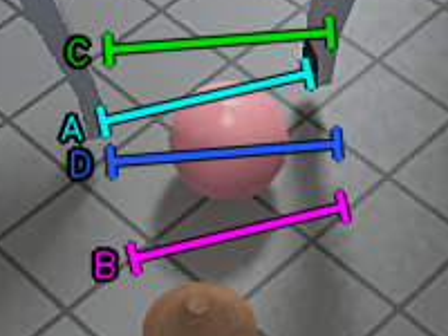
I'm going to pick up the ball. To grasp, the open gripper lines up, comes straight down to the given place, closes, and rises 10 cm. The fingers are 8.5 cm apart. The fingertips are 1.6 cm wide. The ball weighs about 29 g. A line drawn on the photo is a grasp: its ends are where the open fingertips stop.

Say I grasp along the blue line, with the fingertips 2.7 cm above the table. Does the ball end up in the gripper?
Yes.
